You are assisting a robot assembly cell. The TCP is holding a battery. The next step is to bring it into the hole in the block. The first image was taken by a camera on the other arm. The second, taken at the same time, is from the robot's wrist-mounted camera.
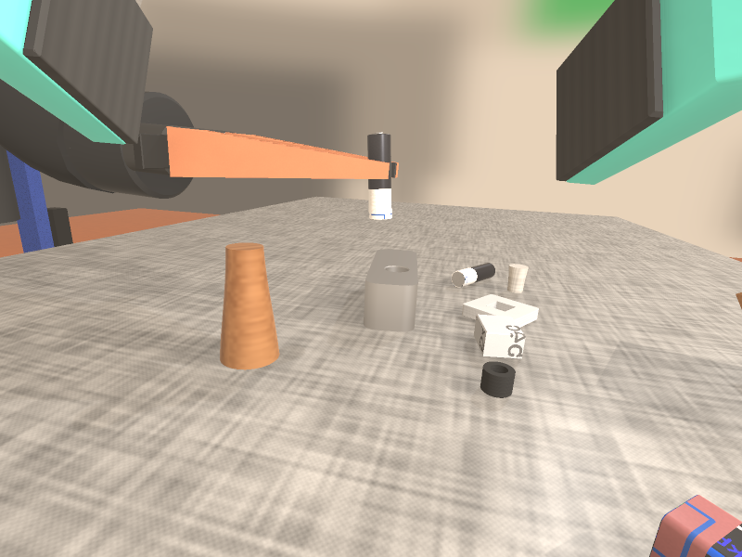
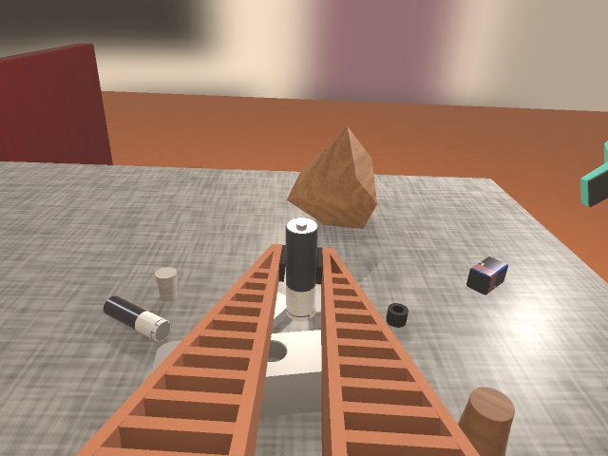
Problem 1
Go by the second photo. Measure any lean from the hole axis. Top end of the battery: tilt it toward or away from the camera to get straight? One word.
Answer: away
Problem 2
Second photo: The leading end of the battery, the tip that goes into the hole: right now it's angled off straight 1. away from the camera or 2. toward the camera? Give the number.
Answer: 1
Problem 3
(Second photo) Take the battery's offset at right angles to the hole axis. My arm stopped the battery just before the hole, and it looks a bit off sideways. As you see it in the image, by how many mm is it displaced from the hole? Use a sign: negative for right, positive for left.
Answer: -14.4 mm
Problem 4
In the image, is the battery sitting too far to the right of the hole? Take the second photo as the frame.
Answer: Yes
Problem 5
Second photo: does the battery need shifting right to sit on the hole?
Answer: no
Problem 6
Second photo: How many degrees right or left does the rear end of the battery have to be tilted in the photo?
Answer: 2° right.
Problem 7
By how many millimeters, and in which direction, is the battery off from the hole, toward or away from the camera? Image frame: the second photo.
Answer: 10.1 mm toward the camera
